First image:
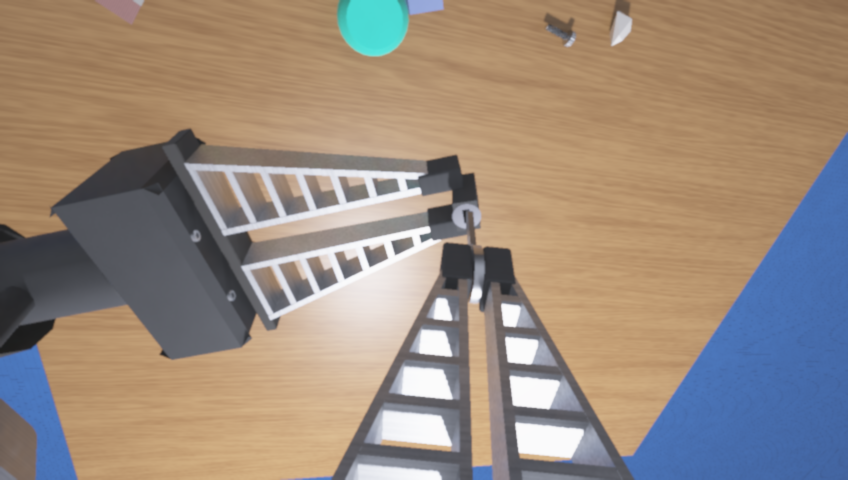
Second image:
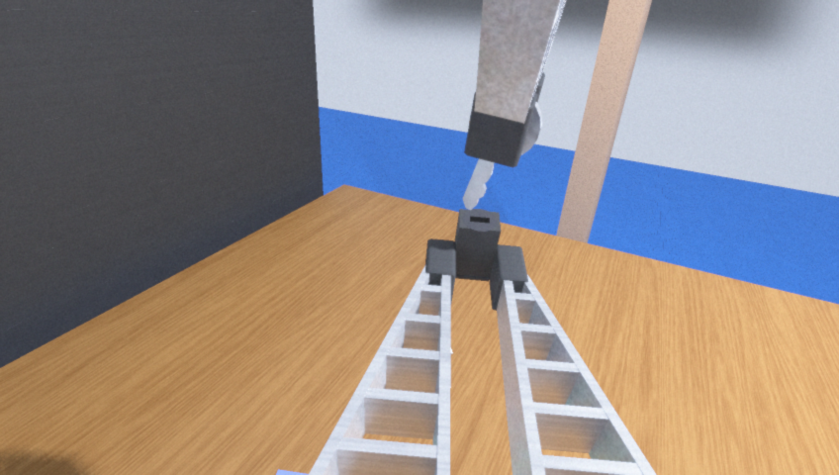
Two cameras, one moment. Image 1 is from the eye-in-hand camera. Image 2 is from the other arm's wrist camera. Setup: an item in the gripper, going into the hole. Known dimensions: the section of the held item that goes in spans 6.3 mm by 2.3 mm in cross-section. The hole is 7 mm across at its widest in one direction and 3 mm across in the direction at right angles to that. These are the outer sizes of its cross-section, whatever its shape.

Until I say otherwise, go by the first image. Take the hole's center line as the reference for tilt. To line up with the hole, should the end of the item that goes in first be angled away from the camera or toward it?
away
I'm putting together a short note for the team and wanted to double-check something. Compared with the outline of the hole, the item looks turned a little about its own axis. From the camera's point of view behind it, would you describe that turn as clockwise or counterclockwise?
Clockwise
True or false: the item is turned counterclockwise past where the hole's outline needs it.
False
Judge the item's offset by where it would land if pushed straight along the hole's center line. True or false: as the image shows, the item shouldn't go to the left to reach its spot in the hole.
False
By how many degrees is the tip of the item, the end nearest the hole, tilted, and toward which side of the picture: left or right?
2° to the left
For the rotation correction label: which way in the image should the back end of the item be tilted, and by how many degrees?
Left, 2°
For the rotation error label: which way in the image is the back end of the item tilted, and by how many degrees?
Right, 2°
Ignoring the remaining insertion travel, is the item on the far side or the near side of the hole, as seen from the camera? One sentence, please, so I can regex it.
It is on the near side.
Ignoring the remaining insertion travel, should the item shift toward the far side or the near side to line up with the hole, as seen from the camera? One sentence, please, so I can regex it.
It should shift toward the far side.
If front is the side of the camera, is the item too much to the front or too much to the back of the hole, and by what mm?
Too much to the front, 4.4 mm.
